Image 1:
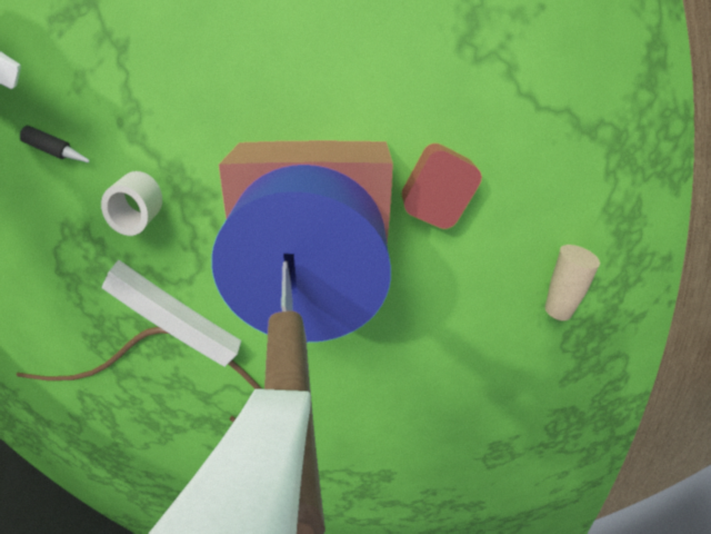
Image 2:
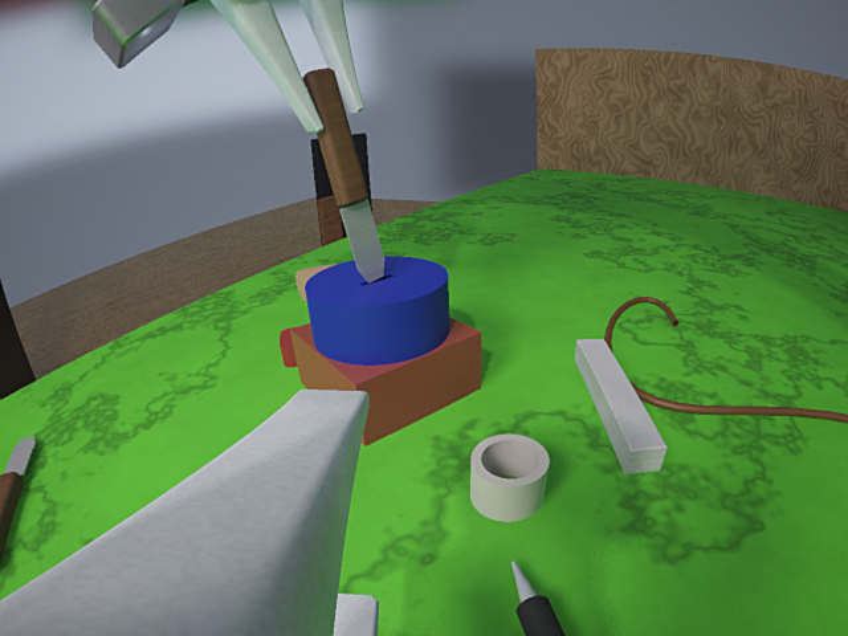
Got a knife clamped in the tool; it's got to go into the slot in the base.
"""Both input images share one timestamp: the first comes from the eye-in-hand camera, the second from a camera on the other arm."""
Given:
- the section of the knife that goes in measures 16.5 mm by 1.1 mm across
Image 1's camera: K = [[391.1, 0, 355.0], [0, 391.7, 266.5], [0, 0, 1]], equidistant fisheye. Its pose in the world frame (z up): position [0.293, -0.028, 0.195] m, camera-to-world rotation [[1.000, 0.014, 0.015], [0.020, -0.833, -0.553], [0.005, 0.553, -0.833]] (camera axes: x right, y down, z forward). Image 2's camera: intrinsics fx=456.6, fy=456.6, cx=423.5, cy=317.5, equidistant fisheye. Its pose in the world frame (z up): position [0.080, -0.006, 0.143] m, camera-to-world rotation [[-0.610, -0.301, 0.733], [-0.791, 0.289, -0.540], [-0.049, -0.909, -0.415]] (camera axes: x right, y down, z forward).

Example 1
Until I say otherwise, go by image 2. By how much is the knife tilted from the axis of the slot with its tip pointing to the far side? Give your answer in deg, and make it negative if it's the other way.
-3
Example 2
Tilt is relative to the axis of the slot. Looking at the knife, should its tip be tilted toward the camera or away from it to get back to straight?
away
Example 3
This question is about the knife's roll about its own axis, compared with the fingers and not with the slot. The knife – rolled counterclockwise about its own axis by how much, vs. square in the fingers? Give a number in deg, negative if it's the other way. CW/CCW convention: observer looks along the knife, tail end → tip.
7
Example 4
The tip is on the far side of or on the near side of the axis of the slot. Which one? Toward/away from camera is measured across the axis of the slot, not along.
near side
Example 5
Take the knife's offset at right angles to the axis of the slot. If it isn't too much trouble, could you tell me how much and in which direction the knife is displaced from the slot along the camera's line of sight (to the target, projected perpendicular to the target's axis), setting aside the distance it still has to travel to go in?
1.4 mm toward the camera
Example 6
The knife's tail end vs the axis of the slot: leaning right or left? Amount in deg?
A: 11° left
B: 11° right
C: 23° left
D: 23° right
A
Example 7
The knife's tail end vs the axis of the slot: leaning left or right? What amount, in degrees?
left, 11°
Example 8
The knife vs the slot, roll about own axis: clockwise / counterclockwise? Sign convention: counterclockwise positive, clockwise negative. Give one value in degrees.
5
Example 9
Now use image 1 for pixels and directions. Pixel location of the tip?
(288, 272)
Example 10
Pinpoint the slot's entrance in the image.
(290, 274)
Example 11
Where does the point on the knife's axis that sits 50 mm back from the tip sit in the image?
(288, 348)
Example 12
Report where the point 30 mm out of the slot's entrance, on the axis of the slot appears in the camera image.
(279, 323)
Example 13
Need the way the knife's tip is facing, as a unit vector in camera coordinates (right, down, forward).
[-0.15, -0.43, 0.89]
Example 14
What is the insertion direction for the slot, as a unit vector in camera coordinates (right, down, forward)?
[-0.01, -0.55, 0.83]
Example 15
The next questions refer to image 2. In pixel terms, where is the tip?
(375, 279)
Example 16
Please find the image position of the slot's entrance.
(377, 279)
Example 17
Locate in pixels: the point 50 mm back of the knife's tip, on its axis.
(348, 183)
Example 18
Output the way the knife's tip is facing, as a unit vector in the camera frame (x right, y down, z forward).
[0.24, 0.90, 0.38]
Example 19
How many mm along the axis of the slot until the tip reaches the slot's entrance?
0.7 mm
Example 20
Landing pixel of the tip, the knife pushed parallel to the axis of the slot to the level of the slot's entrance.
(376, 280)
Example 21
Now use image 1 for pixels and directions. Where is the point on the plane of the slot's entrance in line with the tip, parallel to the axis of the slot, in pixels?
(288, 271)
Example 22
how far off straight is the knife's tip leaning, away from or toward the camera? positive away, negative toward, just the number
+10°
